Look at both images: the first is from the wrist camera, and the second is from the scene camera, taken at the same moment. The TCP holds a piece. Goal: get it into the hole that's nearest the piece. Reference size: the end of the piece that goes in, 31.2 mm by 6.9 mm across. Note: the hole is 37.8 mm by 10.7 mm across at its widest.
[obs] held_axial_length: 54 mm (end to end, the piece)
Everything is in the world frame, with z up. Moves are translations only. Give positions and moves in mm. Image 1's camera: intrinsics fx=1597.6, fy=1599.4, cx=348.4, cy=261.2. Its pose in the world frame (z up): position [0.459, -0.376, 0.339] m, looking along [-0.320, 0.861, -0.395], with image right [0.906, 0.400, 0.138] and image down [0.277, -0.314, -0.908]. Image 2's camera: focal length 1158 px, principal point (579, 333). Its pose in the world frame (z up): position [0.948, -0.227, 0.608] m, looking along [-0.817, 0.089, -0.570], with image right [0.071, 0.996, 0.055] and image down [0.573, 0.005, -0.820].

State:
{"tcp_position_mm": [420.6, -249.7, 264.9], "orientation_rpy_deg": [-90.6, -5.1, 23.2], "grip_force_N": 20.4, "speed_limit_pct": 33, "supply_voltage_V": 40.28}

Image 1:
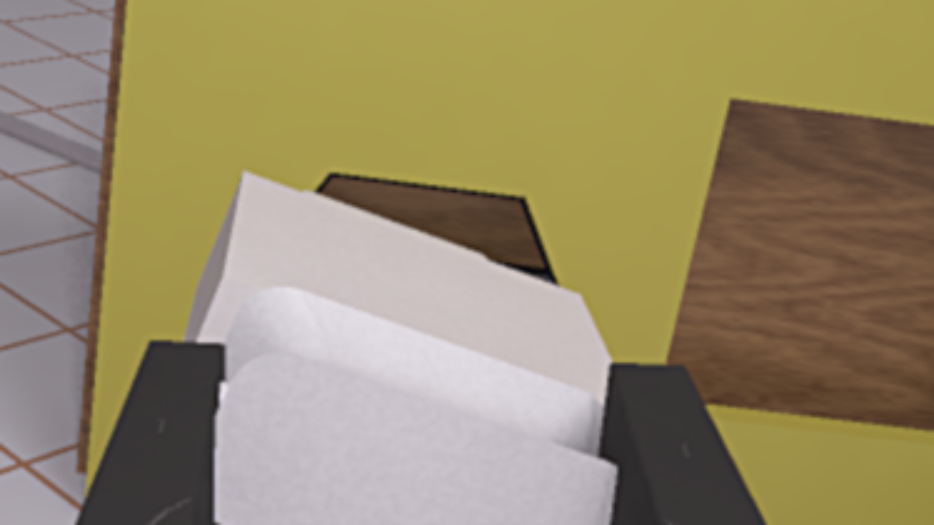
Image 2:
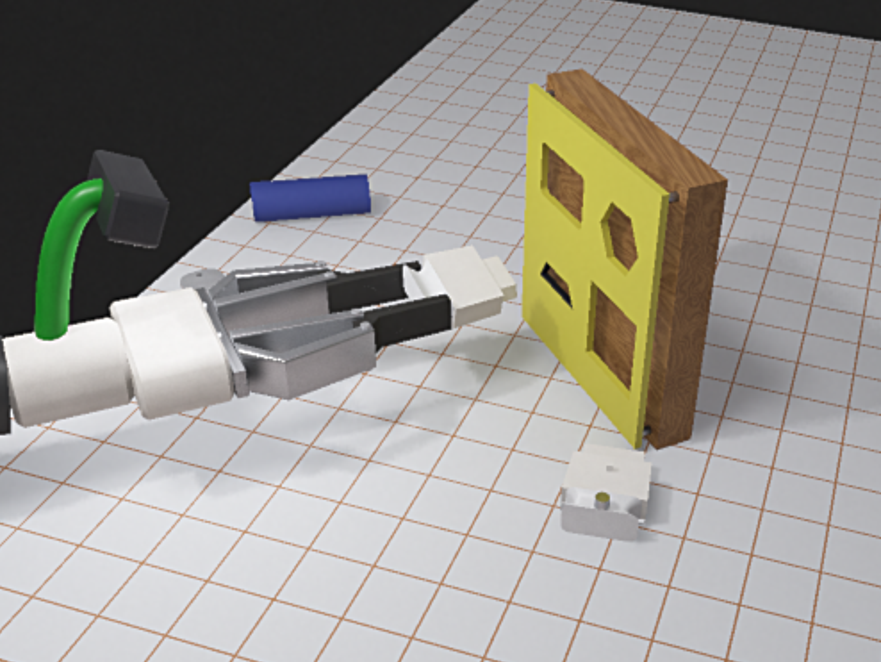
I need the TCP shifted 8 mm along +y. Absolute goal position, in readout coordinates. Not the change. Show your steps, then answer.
Now at [420.6, -249.7, 264.9]
Move by [0.0, 8.0, 0.0]
x: 420.6 + 0.0 = 420.6
y: -249.7 + 8.0 = -241.7
z: 264.9 + 0.0 = 264.9
So: [420.6, -241.7, 264.9]
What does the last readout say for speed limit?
33%
